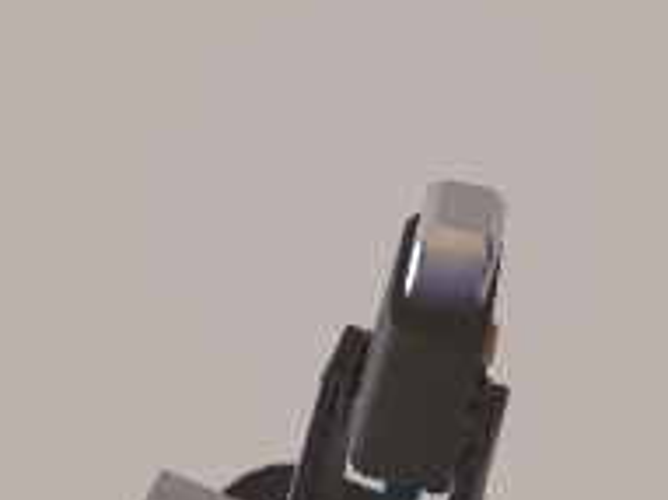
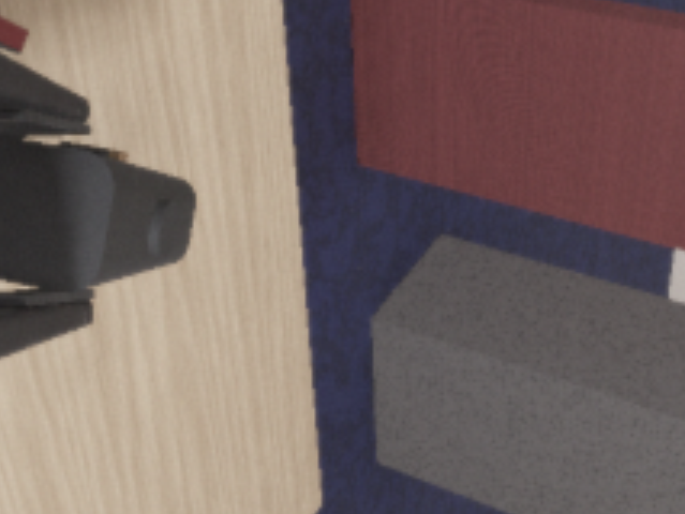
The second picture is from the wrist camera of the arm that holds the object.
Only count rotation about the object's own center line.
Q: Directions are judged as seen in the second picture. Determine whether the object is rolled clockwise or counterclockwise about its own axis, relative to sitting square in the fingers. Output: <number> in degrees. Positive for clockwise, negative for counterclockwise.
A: 12
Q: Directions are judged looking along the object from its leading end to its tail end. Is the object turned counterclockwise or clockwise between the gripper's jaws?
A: counterclockwise
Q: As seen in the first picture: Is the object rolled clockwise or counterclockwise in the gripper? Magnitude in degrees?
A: 12° counterclockwise
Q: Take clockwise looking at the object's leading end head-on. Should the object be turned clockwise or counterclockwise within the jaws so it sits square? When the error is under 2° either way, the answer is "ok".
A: clockwise
